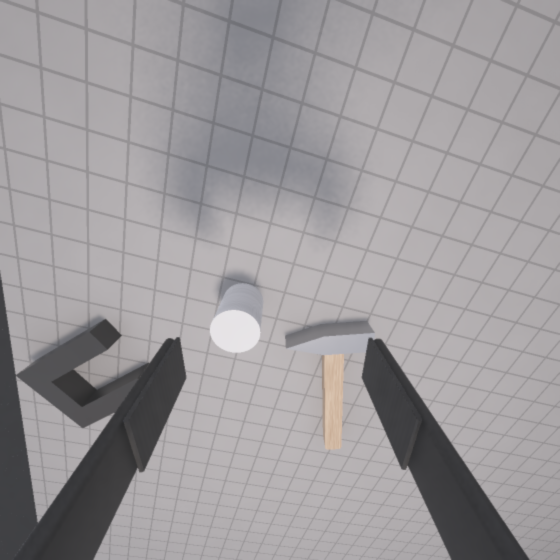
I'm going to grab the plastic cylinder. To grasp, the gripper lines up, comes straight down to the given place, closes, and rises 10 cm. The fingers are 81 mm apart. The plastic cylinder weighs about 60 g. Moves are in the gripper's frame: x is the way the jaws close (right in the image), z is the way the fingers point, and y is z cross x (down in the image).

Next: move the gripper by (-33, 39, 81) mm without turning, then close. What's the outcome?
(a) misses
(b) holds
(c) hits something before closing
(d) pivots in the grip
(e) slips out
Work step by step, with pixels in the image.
Open fingertips: (183, 330) and (283, 330)
Their height above the table: 51 mm
Way in: clear.
The fingers overlap it by 3 mm from their tips.
Width at the pads: 39 mm
Once gripped, the pads press on it head-on.
Weight: about 60 g
Center of mass: (239, 315), 1 mm horizontally from the middle of where it's gripped
The pads can hold that.
Answer: b
